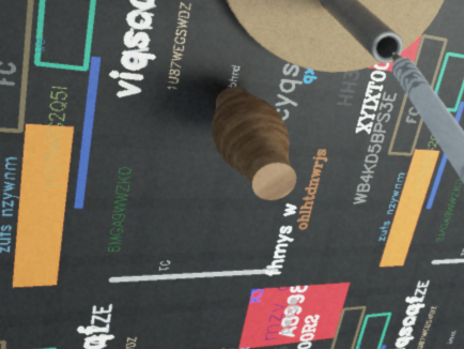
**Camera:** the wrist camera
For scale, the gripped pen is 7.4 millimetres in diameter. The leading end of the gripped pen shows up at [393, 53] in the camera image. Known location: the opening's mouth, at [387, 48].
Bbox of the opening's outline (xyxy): [377, 37, 398, 58]
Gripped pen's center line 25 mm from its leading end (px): [412, 81]
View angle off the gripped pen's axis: 25°
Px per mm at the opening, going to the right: 2.8
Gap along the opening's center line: 5 mm
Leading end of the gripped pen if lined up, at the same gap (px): [393, 53]
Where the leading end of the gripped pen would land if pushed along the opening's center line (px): [387, 48]
